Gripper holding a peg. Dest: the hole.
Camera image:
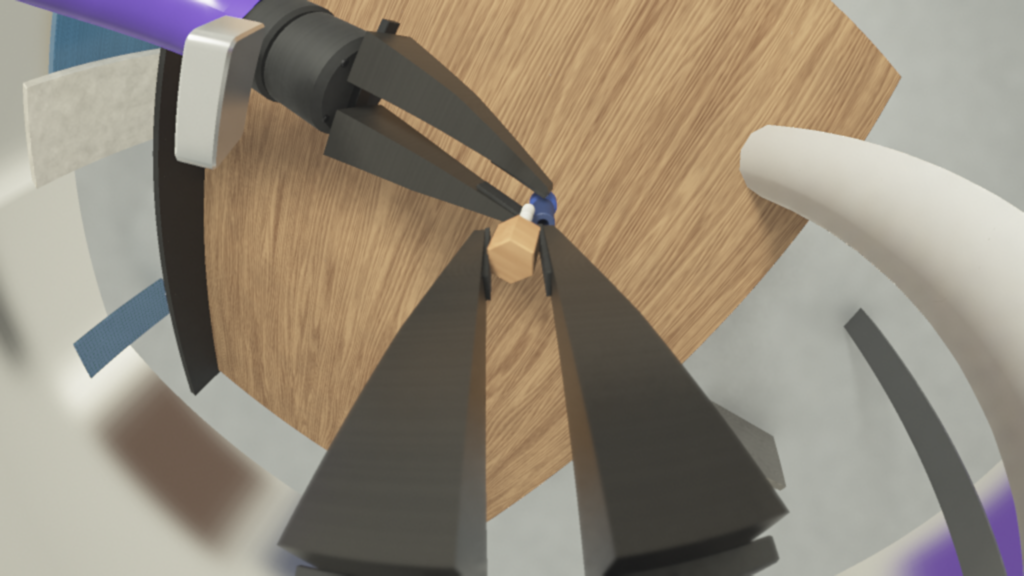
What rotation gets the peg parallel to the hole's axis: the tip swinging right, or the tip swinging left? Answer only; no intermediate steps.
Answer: left
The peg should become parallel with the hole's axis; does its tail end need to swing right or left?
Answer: right
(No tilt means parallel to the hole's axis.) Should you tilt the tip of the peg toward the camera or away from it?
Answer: toward
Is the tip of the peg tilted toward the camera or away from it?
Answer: away
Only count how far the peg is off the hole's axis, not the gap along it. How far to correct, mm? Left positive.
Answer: -6.8 mm
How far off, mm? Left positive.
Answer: 6.8 mm
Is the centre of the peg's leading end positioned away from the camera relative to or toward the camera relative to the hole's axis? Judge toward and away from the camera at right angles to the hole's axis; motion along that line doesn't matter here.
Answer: toward
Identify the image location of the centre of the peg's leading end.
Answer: (528, 209)
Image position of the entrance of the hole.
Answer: (543, 224)
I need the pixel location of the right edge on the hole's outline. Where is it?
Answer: (549, 224)
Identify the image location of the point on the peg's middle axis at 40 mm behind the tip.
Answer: (514, 252)
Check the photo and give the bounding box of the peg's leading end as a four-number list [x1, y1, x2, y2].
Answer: [522, 203, 534, 214]
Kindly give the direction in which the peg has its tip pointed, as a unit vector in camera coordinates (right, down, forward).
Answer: [0.17, -0.56, 0.81]
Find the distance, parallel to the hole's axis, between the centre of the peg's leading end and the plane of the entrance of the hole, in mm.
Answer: 2.9 mm
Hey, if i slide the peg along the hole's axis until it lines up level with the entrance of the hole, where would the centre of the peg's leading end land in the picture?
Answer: (528, 206)
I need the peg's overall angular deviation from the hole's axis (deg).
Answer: 6°
